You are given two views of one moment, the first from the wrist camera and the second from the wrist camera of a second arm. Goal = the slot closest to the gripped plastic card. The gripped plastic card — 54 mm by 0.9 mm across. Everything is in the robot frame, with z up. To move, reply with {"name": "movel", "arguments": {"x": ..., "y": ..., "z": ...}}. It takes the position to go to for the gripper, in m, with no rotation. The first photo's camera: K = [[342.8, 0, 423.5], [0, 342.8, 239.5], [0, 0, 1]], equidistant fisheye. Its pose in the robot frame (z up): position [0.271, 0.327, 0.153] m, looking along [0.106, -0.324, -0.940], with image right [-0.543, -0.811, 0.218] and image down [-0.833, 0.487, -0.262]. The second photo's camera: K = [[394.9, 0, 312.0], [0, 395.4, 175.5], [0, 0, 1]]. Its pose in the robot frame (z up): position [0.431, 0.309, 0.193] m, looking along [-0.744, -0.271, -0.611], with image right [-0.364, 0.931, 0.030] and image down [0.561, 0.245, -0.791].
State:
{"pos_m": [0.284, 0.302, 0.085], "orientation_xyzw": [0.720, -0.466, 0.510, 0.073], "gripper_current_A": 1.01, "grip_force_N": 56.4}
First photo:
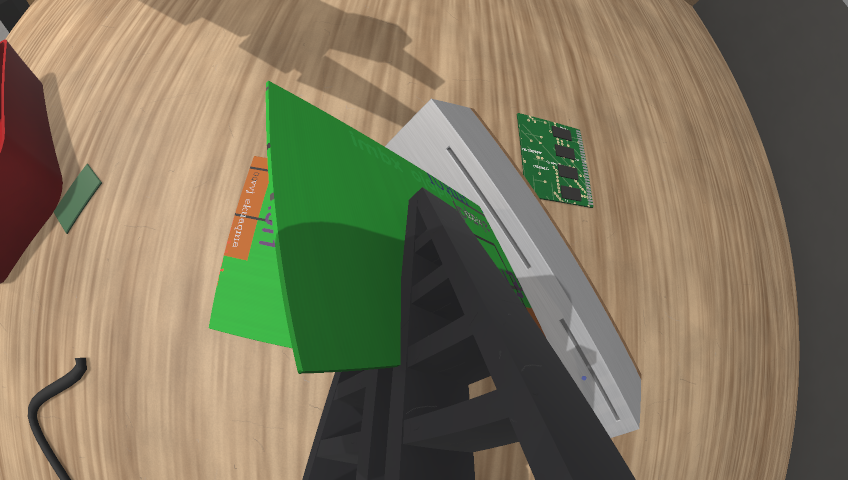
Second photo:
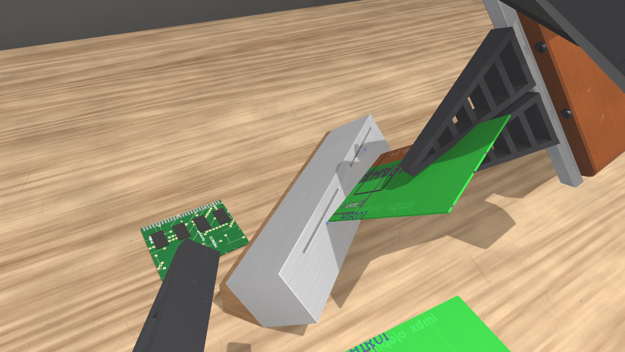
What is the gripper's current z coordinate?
0.085 m
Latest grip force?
56.4 N
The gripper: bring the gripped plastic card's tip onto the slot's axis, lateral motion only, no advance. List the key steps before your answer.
Now at [0.284, 0.302, 0.085]
Move by [0.023, 0.000, 0.000]
x: 0.284 + 0.023 = 0.307
y: 0.302 + 0.000 = 0.302
z: 0.085 + 0.000 = 0.085
Answer: {"name": "movel", "arguments": {"x": 0.307, "y": 0.302, "z": 0.085}}
